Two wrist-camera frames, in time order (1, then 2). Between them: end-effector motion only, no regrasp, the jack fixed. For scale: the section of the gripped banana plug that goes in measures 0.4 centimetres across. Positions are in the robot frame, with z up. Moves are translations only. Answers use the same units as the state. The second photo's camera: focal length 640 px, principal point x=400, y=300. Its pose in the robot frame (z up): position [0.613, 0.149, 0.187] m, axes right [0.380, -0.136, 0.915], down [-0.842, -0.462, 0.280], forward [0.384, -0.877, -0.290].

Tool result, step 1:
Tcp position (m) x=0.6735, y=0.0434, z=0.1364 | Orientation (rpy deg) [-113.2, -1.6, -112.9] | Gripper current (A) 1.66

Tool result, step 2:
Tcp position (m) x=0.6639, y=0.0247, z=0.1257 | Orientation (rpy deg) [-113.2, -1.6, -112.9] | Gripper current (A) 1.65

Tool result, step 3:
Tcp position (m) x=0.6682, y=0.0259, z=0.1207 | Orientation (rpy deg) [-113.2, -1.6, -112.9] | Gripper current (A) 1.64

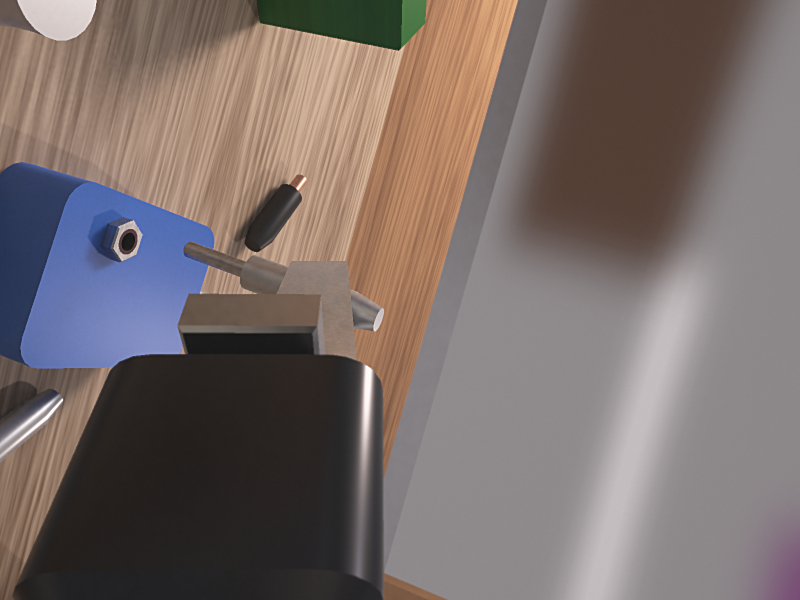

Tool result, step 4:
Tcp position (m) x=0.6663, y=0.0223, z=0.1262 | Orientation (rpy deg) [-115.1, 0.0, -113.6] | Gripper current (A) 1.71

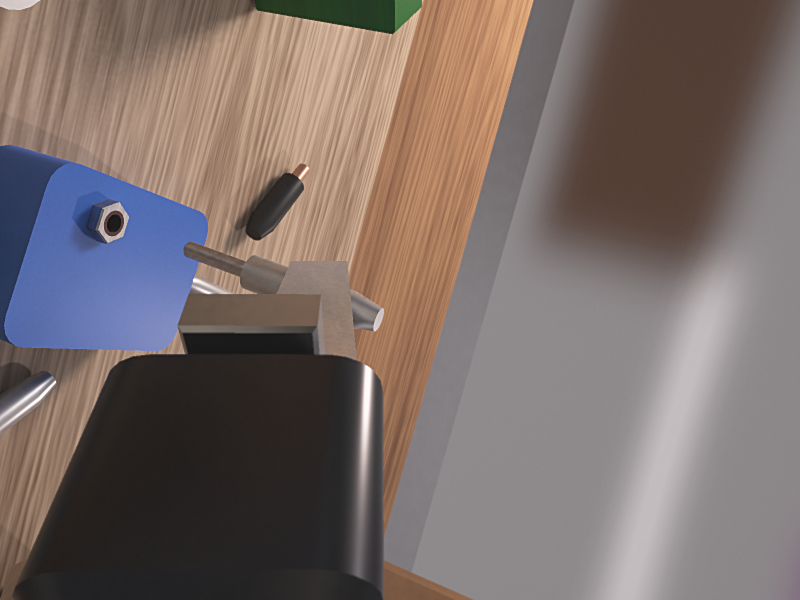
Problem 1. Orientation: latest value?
[-115.1, 0.0, -113.6]
